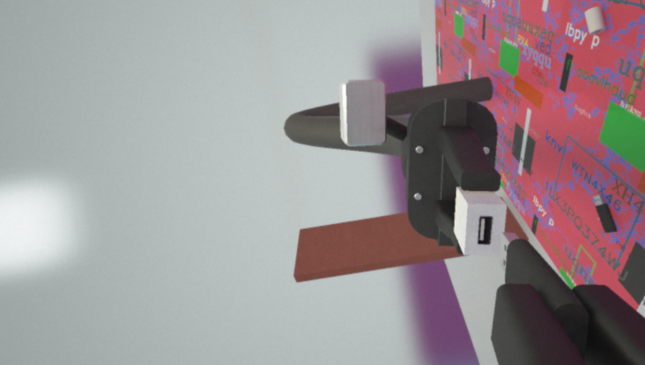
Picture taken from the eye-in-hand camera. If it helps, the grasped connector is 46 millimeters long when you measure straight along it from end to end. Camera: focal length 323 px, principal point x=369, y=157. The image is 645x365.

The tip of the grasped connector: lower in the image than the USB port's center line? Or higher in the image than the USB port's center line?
Higher
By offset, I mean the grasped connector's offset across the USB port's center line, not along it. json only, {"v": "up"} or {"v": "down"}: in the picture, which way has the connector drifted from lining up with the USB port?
{"v": "up"}
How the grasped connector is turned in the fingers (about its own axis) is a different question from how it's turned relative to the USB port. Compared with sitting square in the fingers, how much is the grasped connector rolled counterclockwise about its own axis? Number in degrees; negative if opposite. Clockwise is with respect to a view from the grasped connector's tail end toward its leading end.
0
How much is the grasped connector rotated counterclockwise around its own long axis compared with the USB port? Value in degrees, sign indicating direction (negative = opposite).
0
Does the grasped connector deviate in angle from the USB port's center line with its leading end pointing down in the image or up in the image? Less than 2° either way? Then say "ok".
Down
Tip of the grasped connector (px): x=506, y=248
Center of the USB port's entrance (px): x=484, y=230
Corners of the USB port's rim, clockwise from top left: x=479, y=216, x=492, y=216, x=490, y=244, x=477, y=244
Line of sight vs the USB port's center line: 29°
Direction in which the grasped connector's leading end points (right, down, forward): [0.13, -0.15, 0.98]
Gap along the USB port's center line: 22.4 mm
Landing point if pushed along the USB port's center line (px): x=488, y=222
